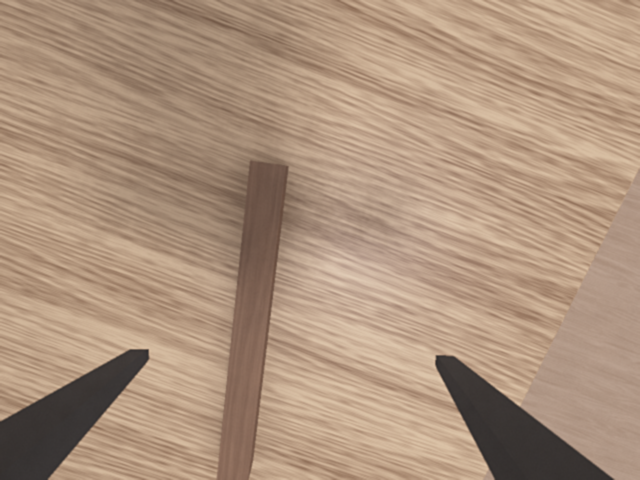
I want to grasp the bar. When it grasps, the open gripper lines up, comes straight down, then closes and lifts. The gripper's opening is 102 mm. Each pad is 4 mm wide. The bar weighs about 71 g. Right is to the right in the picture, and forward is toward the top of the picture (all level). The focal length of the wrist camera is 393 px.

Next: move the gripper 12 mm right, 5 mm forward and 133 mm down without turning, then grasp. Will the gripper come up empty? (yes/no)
yes
